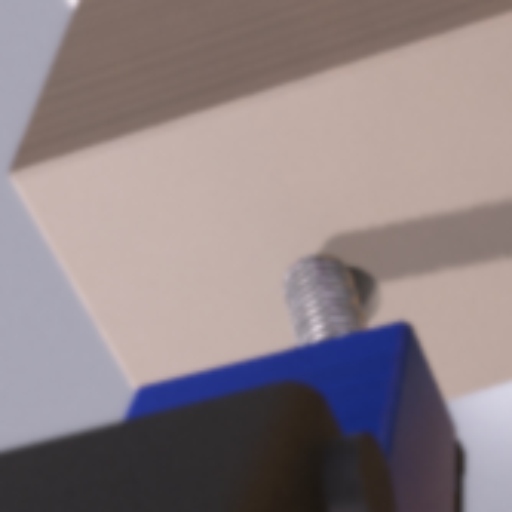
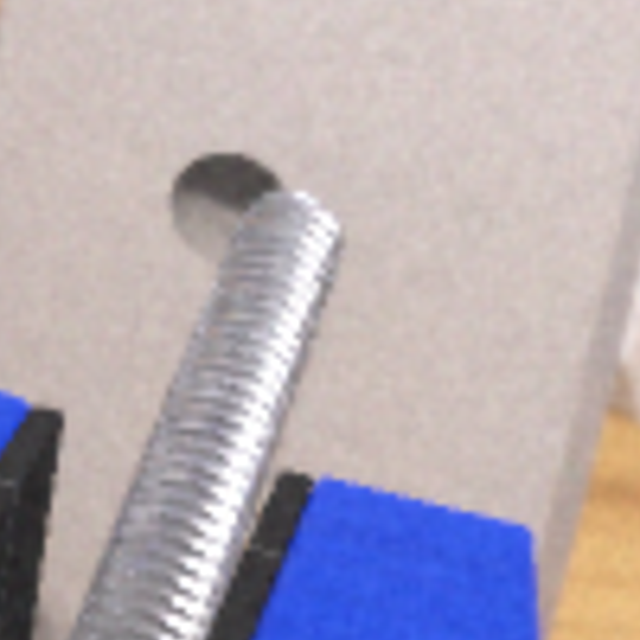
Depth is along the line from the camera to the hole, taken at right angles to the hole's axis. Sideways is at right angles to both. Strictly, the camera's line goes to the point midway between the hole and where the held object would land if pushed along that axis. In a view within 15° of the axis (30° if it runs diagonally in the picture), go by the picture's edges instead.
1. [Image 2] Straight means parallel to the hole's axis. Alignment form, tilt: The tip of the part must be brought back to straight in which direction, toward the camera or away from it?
The tip must be brought back 9° away from the camera.
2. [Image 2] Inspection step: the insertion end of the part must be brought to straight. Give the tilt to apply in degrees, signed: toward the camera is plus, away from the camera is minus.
-9°
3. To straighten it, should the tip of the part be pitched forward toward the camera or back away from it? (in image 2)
The tip should be pitched back away from the camera.
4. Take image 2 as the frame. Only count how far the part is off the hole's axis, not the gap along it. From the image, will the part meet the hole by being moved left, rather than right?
Yes
